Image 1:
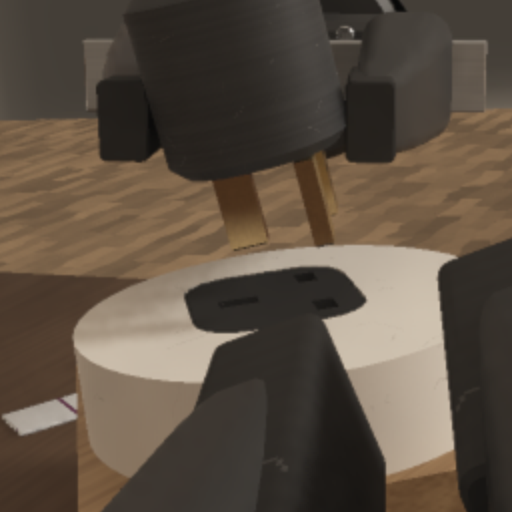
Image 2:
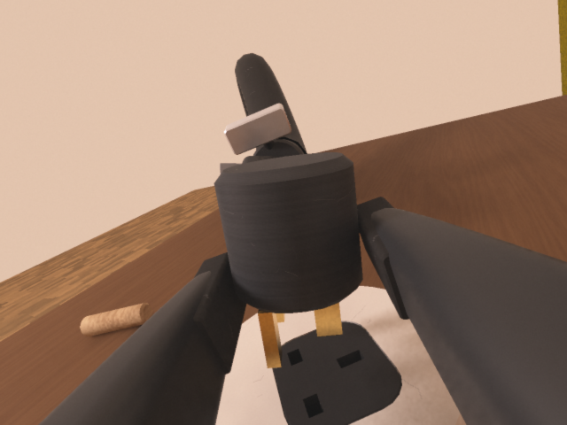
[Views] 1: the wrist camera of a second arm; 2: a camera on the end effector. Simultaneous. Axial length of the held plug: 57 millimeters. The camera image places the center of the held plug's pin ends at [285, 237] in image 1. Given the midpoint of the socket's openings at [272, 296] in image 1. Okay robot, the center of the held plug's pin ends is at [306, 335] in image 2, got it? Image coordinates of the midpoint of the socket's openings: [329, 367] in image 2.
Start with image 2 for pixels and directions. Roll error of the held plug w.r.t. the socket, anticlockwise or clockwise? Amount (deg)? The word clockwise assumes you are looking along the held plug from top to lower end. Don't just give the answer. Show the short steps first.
Across its lower end, its midline runs from [271, 338] to [341, 331]
Matched to the socket, that would run from [272, 343] to [339, 326]
So it's rolled about 15° clockwise
Answer: clockwise, 15 deg

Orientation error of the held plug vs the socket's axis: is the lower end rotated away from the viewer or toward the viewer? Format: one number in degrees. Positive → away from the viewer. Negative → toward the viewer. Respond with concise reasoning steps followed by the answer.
If it were straight, the held plug would be seen about 53° from end-on
It's seen about 54° from end-on
Its top leans 54 - 53 = 1° away from the viewer, so its lower end points toward the viewer
Answer: -1

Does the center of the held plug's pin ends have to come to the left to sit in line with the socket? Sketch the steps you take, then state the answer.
Lower end at [306, 335], socket at [329, 367]
Gap along the axis ≈ 13.3 mm
Pushed straight in, it lands at [316, 367]
Its miss has a component of 12.2 px to the left
Scale that way ≈ 2.99 px/mm
Offset = 12.2 / 2.99 = 4.1 mm
Answer: no

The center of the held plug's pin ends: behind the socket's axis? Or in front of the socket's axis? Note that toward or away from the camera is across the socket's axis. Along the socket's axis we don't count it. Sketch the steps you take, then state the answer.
Image 2: lower end at [306, 335], socket at [329, 367]
Image 1: lower end at [285, 237], socket at [272, 296]
Let g be the gap along the axis, d the offset away from image 2's camera, and s the offset to the right in image 2
s ≈ -4.1 mm
In image 2 it looks 11.0 mm out along the axis: 0.74 g + 0.68 d + 0.02 s = 11.0
In image 1 it looks 12.2 mm out along the axis: 0.96 g - 0.29 d - 0.01 s = 12.2
Solving: g = 13.2 mm, d = 1.9 mm
Answer: behind

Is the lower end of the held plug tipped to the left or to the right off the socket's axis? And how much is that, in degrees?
left, 9 deg

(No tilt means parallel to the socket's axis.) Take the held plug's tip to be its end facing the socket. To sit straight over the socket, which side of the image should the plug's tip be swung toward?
Right
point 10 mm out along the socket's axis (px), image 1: [267, 252]
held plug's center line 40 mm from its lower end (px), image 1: [235, 55]
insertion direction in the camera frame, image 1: [0.09, 0.97, 0.24]
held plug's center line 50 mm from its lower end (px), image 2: [285, 184]
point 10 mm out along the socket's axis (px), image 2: [322, 343]
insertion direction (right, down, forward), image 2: [0.28, 0.92, 0.27]
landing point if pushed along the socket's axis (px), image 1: [291, 296]
